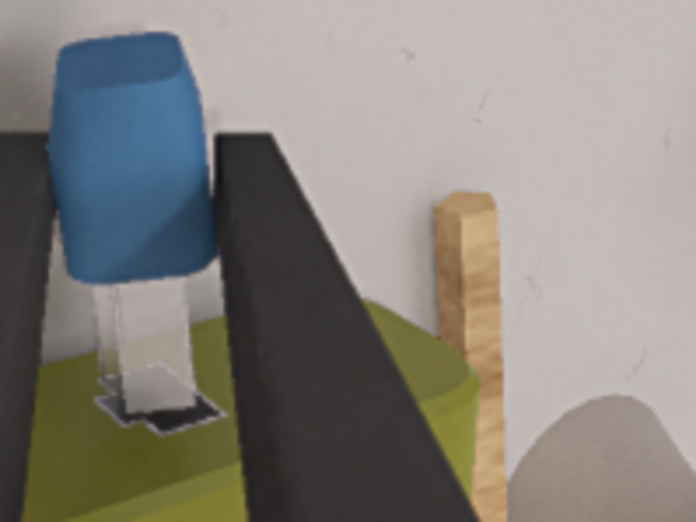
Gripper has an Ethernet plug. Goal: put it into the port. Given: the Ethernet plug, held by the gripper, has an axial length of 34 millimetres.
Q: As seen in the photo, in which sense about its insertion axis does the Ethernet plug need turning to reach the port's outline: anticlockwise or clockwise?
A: anticlockwise
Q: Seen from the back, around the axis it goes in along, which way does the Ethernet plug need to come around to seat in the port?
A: Counterclockwise
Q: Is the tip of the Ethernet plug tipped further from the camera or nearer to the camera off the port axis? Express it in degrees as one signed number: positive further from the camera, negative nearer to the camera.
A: 4
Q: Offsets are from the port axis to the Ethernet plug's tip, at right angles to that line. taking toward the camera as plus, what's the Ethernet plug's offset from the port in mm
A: +3.7 mm
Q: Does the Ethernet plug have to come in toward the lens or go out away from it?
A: out
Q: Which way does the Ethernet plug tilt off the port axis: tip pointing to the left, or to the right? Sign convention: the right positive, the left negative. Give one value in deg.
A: 7
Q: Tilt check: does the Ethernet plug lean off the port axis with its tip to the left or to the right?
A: right
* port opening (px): (160,397)
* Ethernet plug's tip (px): (160,377)
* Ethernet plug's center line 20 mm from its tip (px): (136,195)
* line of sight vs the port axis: 61 deg
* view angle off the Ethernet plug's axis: 58 deg
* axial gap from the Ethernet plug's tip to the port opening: 4.2 mm
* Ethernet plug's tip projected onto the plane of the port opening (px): (159,416)
